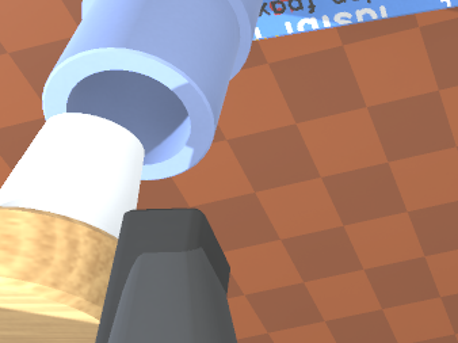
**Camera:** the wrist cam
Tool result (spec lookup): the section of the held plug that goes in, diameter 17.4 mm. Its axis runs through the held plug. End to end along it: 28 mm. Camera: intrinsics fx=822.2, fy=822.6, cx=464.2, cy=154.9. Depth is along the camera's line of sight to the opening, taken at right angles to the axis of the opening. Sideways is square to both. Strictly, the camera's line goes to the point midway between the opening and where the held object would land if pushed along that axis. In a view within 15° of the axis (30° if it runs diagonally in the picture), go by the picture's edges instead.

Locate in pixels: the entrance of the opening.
(129, 119)

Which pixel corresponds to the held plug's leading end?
(95, 141)

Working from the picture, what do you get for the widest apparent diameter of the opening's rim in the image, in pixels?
127

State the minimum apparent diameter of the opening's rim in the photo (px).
91

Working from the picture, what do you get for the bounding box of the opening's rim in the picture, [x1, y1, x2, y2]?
[66, 69, 190, 165]

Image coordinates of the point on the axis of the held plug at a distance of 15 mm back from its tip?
(58, 235)

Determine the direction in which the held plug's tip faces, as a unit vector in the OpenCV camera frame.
[0.06, -0.82, 0.56]

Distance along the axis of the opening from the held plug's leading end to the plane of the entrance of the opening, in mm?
9.9 mm

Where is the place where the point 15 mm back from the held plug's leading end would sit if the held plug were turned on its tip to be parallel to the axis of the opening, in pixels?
(61, 215)

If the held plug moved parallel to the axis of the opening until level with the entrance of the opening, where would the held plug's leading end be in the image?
(113, 101)

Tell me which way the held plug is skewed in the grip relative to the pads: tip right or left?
right

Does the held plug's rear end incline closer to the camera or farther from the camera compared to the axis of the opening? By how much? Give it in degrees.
18° farther

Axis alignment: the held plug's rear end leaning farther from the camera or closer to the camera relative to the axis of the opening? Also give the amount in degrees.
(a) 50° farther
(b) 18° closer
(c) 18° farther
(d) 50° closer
c

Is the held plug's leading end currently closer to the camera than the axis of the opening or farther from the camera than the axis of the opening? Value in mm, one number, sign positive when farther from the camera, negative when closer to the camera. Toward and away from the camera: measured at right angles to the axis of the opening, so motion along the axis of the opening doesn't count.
-2.2
